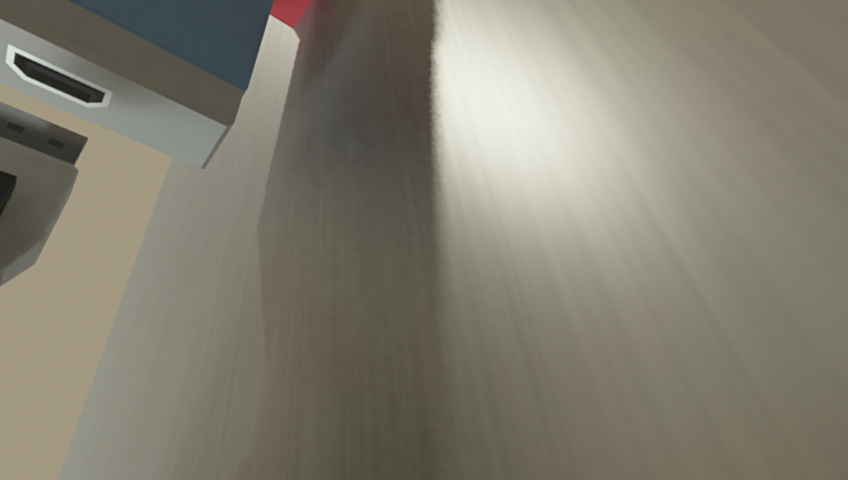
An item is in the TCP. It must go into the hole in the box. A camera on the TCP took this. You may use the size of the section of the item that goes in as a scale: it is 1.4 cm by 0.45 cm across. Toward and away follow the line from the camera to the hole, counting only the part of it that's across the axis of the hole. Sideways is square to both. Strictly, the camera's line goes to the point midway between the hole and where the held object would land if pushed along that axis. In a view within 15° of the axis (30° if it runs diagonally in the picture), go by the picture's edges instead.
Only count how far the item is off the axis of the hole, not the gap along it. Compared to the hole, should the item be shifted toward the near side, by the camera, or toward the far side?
Toward the near side, 4.6 mm.

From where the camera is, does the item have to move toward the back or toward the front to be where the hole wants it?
front

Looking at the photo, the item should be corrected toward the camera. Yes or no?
Yes

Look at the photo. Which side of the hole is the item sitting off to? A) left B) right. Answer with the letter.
B

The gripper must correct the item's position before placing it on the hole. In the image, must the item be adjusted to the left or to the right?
To the left

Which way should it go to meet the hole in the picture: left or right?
Left

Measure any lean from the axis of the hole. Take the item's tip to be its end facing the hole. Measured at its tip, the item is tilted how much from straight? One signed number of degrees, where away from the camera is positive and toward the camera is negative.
+2.0°

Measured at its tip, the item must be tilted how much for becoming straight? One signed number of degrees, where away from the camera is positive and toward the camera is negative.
-2.0°

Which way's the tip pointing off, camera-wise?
Away from the camera.
